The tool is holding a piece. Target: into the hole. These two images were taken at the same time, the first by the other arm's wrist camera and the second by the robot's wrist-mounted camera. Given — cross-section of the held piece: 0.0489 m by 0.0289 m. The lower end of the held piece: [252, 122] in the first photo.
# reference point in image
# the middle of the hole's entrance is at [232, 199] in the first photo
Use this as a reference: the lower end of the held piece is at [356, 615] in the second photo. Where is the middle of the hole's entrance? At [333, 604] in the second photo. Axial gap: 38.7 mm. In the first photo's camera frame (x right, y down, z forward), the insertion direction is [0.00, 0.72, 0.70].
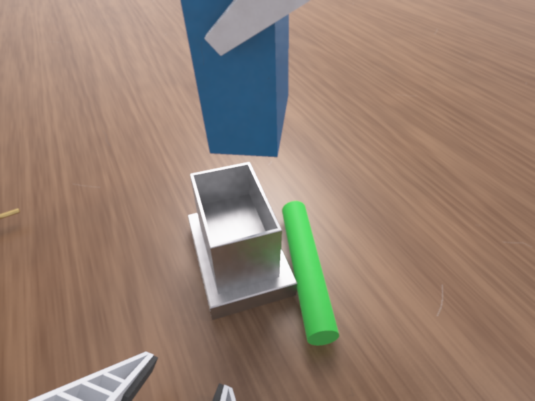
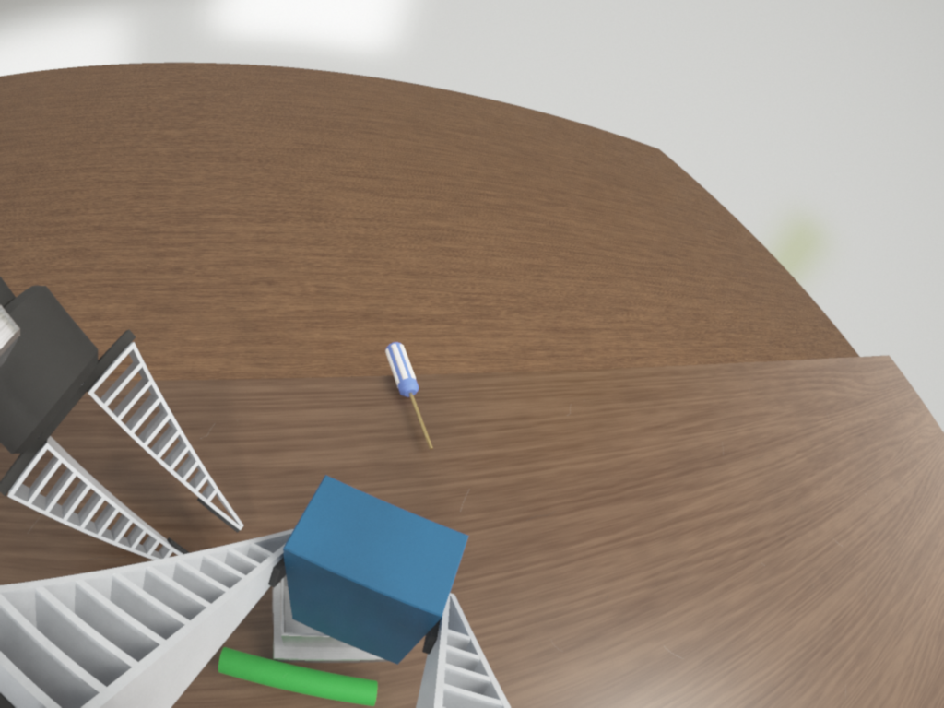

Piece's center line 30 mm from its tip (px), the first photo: [247, 60]
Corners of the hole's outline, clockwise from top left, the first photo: [192, 174], [248, 163], [278, 228], [212, 244]
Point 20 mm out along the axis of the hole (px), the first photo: [229, 169]
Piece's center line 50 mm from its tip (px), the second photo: [367, 579]
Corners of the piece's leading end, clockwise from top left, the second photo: [319, 567], [417, 609], [396, 663], [294, 619]
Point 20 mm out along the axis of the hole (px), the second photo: [335, 595]
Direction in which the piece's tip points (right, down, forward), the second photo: [-0.28, 0.71, 0.65]
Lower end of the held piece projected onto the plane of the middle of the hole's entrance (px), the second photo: [349, 630]
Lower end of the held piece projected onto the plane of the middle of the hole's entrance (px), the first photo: [254, 184]
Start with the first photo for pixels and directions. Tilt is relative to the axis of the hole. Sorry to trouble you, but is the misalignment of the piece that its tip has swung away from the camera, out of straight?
Yes
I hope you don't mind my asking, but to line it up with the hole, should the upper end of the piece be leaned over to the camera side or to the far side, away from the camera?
Far side
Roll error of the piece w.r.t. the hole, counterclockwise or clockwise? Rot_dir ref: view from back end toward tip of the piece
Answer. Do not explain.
Clockwise
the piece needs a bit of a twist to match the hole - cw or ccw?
ccw
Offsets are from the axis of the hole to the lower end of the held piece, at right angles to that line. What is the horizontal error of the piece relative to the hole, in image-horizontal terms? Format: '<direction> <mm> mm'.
right 12.0 mm
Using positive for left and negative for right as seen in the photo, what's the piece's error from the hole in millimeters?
-12.0 mm
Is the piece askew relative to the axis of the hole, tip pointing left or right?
Right
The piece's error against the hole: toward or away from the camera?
Away
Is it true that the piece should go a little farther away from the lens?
No
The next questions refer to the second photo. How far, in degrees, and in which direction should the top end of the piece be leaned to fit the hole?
2° to the right
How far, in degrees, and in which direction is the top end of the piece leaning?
2° to the left
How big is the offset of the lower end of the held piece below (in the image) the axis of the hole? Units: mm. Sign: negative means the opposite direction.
+12.7
